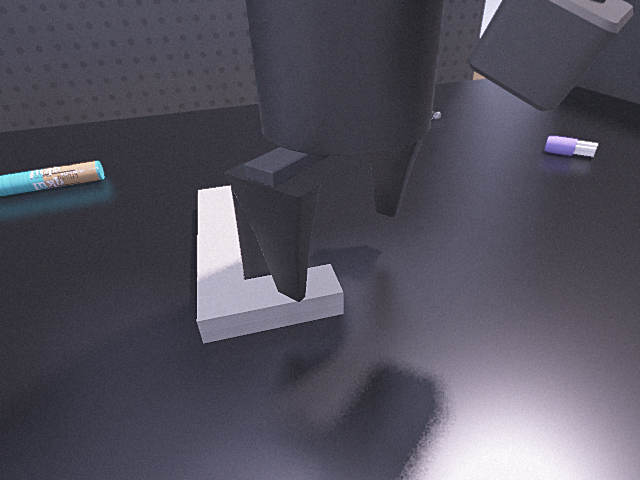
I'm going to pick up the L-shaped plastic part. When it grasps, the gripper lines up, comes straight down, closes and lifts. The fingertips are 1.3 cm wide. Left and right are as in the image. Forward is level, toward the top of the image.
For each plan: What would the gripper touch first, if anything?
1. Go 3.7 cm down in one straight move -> The L-shaped plastic part
